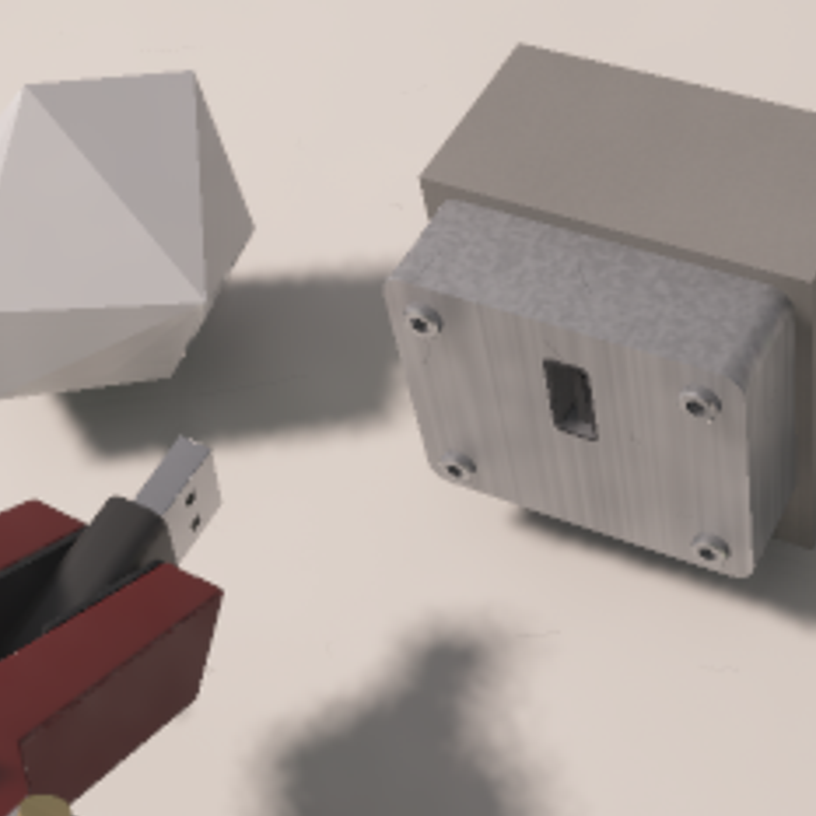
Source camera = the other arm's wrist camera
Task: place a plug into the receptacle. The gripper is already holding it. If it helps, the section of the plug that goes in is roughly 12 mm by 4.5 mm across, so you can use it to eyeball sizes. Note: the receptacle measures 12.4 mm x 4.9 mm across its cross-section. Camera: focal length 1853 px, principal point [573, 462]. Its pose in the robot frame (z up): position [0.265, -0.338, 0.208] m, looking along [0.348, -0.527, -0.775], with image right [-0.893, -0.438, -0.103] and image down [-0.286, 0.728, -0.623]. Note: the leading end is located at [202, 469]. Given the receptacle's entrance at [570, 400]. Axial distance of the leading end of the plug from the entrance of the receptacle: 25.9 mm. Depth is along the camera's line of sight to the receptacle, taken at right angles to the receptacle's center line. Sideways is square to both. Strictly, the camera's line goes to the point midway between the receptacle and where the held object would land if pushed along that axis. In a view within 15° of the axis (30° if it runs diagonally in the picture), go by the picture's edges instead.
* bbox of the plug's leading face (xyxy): [180, 434, 223, 503]
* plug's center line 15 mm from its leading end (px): [134, 562]
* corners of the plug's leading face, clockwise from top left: [180, 434], [212, 448], [223, 503], [192, 490]
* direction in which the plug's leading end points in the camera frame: [0.43, -0.73, 0.53]
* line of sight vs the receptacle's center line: 57 deg
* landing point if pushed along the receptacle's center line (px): [310, 323]

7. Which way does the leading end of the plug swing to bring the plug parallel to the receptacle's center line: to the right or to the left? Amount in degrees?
right, 1 deg

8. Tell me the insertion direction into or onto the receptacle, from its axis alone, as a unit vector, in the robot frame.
[0.00, -1.00, 0.00]

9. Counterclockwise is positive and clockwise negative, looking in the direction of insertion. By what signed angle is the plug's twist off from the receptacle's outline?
-9°

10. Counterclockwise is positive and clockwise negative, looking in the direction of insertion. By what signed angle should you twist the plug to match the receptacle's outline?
+9°

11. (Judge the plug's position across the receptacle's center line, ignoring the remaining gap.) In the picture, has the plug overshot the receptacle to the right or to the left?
It has overshot to the left.

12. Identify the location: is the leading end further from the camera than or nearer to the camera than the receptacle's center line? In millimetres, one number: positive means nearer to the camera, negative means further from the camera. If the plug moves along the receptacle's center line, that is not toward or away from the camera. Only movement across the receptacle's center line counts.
-19.6

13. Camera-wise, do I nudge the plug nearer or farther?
nearer

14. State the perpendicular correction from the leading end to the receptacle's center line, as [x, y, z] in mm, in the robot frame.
[-37.8, 0.0, 0.6]

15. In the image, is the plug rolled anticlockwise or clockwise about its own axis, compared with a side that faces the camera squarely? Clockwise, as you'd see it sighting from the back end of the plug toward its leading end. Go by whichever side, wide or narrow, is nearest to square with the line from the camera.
anticlockwise
